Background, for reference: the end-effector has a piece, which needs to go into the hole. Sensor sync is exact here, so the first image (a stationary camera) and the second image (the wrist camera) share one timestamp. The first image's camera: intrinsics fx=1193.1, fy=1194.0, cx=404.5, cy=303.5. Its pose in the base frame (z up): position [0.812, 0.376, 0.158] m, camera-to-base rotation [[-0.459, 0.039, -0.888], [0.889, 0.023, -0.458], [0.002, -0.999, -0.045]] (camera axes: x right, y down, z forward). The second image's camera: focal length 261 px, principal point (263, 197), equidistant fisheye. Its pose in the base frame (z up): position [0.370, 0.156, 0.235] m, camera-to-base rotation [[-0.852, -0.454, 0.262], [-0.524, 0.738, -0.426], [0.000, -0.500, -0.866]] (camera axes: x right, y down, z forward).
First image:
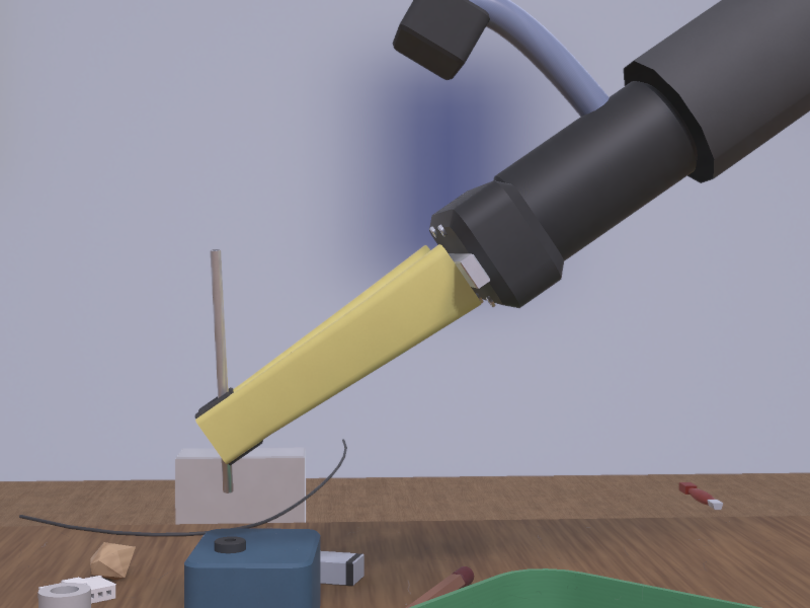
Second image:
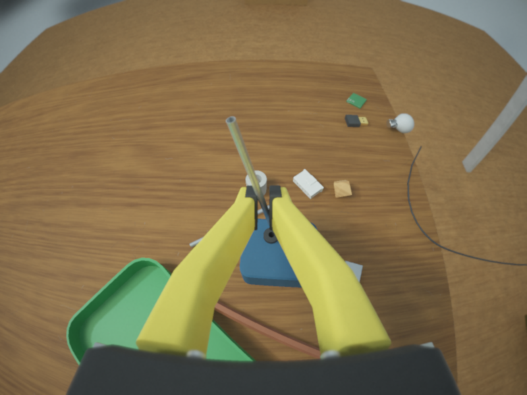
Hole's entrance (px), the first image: (230, 540)
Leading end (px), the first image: (228, 491)
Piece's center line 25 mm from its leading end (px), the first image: (225, 434)
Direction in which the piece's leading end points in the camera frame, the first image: [0.01, 0.97, 0.24]
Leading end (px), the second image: (270, 223)
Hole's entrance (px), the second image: (271, 234)
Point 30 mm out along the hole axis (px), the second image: (272, 219)
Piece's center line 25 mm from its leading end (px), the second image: (264, 207)
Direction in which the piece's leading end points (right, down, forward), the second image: [0.19, 0.52, 0.83]
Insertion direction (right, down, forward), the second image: [0.00, 0.50, 0.87]
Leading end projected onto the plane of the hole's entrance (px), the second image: (270, 234)
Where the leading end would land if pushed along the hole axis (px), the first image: (228, 540)

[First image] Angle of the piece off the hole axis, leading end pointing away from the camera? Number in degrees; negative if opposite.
11

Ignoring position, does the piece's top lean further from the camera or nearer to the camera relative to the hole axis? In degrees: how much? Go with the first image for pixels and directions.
11 degrees nearer

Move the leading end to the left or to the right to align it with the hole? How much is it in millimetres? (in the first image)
0.6 mm right

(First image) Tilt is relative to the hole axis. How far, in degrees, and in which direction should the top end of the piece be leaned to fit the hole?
3° to the right

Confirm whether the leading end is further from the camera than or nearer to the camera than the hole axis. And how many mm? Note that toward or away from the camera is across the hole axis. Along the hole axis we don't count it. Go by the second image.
0.5 mm further
